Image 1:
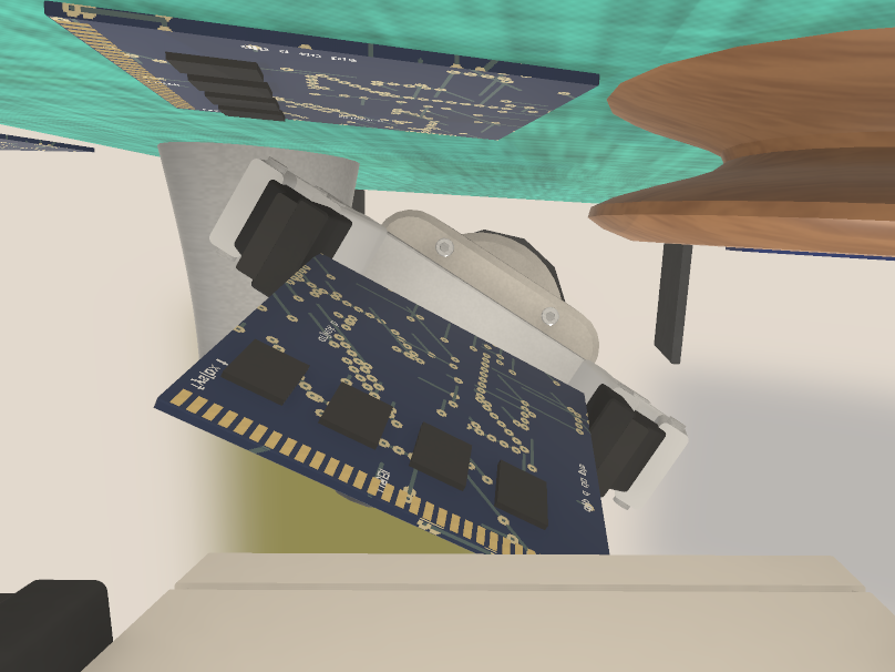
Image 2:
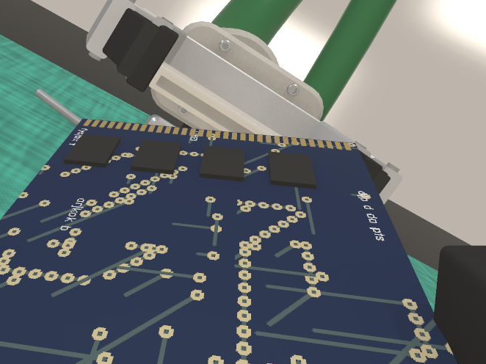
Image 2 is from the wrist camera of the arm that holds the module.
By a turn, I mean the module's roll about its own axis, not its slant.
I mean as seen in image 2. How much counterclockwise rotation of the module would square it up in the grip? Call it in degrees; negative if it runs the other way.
1.8
